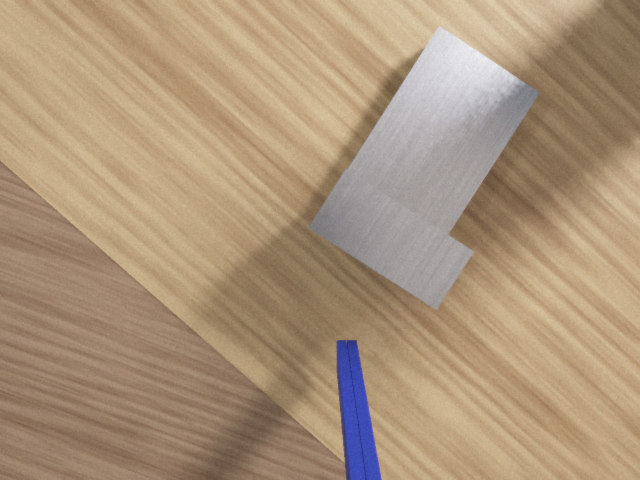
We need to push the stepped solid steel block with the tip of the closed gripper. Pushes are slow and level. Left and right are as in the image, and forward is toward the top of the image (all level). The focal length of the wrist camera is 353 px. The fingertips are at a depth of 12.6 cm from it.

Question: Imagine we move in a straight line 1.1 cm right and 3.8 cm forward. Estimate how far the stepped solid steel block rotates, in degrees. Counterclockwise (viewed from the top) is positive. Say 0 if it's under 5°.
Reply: 0
